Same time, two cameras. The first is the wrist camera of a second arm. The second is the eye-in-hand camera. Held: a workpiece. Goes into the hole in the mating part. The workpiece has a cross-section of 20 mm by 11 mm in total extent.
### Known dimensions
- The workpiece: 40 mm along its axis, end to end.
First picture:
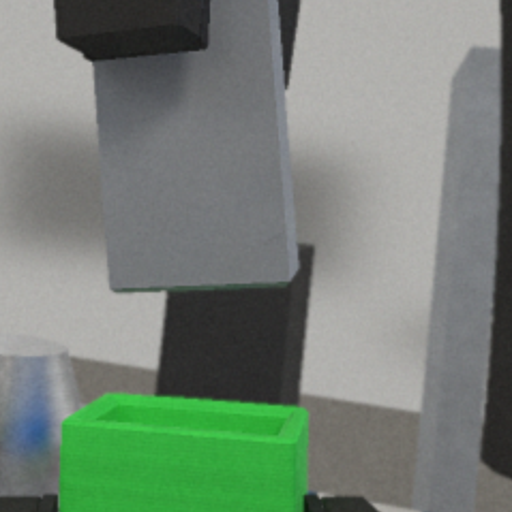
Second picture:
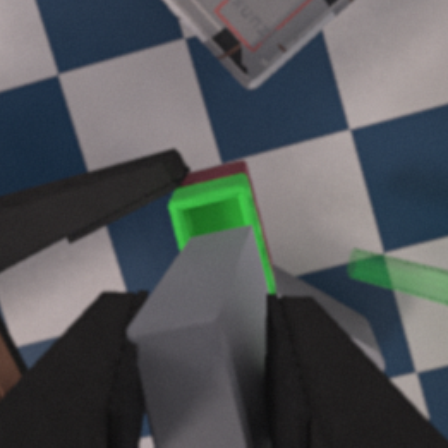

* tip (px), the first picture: x=207, y=283
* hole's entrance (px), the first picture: x=189, y=413
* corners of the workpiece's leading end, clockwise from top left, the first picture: x=116, y=293, x=140, y=280, x=293, y=274, x=285, y=286
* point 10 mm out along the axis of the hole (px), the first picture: x=191, y=322
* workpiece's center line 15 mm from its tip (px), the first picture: x=197, y=153
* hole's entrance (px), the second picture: x=222, y=255
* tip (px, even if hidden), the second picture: x=235, y=288
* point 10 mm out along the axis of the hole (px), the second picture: x=221, y=275
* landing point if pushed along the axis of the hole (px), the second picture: x=236, y=258
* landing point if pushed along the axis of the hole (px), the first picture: x=205, y=409

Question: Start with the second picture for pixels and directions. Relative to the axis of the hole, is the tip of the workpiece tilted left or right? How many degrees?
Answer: 6 degrees right

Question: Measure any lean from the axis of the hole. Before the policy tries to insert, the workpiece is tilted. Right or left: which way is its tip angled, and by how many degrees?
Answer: Right, 6 degrees

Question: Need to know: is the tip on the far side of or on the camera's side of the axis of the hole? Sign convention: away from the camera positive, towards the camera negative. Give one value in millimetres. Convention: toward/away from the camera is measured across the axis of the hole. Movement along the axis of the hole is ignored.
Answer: 0.4

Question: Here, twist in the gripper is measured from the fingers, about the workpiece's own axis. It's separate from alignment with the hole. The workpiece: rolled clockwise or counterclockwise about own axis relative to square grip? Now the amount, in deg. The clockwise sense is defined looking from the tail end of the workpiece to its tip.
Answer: 16 degrees counterclockwise

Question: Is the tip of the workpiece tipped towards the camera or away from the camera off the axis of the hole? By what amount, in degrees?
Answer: 3 degrees away

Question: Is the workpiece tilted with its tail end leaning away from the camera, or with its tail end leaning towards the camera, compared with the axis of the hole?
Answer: towards

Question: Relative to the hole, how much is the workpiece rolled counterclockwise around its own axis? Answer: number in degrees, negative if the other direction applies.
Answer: 0

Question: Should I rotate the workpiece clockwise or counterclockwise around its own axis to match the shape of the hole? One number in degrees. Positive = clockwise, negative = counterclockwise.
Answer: 0

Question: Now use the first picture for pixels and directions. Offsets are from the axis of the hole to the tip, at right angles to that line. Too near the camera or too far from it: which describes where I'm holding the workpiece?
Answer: Too far from it.

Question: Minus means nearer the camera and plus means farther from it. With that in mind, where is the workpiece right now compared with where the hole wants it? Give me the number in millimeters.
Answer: +2.1 mm
